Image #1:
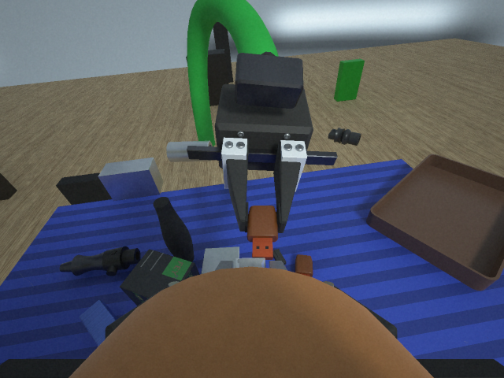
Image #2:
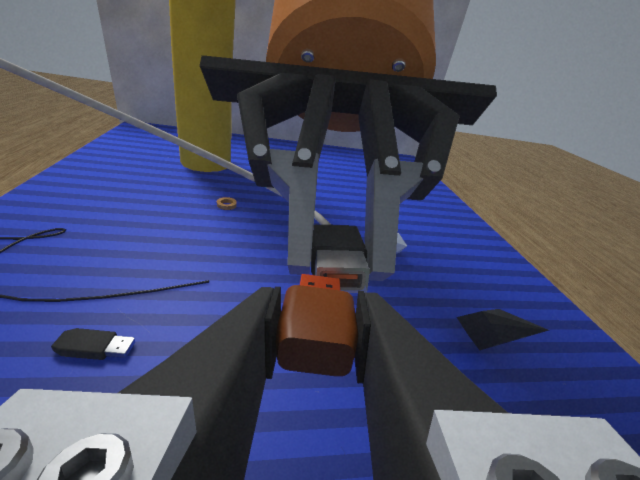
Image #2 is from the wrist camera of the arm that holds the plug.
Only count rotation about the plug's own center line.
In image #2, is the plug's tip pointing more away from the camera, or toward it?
Away
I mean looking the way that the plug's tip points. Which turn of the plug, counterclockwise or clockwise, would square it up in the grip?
Counterclockwise
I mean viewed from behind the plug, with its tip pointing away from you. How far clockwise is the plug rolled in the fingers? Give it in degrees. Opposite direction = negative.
5
